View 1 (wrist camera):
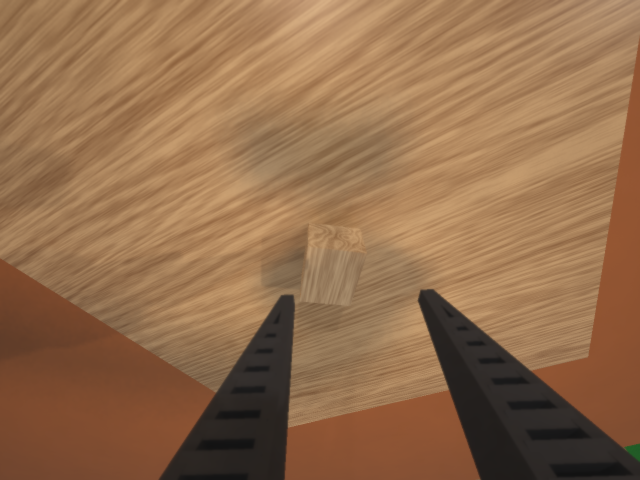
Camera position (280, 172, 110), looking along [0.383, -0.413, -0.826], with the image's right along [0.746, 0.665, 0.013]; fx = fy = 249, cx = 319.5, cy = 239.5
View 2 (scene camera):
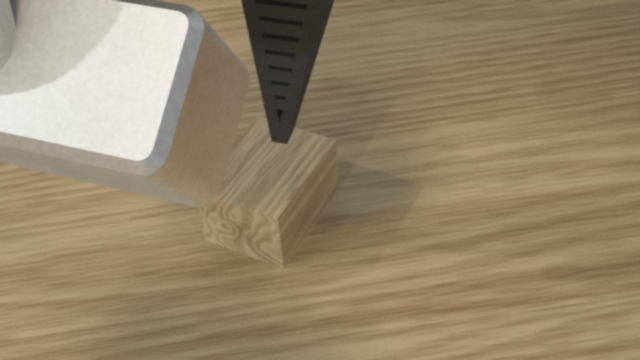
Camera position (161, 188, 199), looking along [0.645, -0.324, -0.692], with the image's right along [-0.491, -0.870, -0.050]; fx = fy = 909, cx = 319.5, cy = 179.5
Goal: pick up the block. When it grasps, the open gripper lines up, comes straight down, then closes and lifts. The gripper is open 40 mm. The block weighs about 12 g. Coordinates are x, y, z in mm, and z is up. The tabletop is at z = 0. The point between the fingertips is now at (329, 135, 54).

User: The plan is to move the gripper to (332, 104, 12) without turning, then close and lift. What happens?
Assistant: A finger hits the block on the way in.
